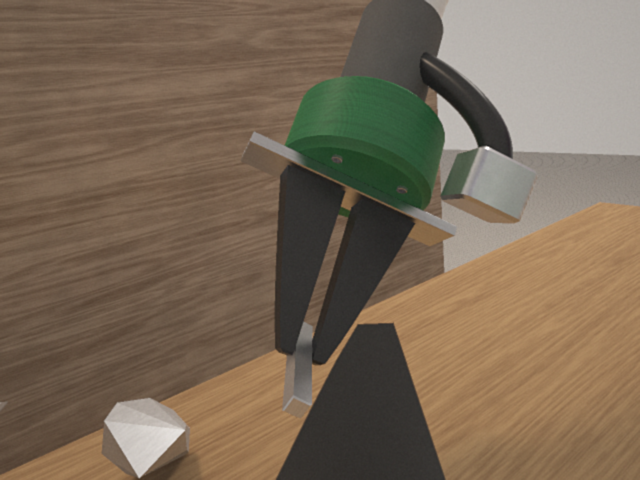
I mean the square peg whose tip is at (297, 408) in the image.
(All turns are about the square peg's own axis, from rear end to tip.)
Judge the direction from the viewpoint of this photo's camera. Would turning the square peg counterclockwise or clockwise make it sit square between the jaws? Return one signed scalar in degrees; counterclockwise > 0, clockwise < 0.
6

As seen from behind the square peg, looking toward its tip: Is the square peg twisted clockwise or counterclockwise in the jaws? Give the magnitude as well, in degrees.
Counterclockwise, 6°
